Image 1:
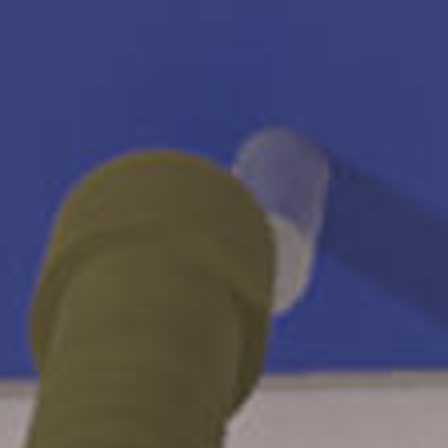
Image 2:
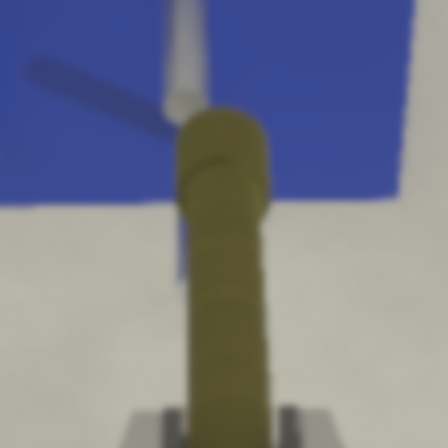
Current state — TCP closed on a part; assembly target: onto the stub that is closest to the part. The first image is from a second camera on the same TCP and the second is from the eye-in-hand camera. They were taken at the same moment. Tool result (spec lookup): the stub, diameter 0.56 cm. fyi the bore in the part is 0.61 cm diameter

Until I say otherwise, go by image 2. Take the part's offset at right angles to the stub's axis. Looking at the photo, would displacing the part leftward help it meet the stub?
Yes
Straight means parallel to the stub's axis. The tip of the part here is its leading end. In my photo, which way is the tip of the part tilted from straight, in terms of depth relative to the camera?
Away from the camera
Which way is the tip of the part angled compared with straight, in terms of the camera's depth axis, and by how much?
Away from the camera, 10°
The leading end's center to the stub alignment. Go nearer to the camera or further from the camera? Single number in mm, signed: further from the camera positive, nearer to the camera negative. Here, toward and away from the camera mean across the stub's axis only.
-1.3
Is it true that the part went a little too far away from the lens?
Yes
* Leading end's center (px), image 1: [164, 257]
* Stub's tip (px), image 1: [255, 264]
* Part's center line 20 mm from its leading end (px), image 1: [135, 399]
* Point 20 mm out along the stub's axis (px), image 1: [236, 334]
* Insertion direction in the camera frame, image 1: [-0.01, -0.27, 0.96]
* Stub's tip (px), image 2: [186, 107]
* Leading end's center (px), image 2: [221, 146]
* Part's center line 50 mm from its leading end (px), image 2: [229, 411]
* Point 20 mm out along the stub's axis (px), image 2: [186, 220]
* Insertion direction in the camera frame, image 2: [-0.04, -0.82, 0.57]
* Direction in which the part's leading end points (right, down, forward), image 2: [-0.05, -0.72, 0.70]
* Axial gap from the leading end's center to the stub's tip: 5.6 mm
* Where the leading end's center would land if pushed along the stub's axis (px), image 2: [221, 115]
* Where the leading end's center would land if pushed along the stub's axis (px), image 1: [171, 240]
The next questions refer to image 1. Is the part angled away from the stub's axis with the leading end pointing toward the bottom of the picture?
No
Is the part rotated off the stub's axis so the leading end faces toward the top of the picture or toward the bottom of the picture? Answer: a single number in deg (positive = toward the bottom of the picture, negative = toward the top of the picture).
-10
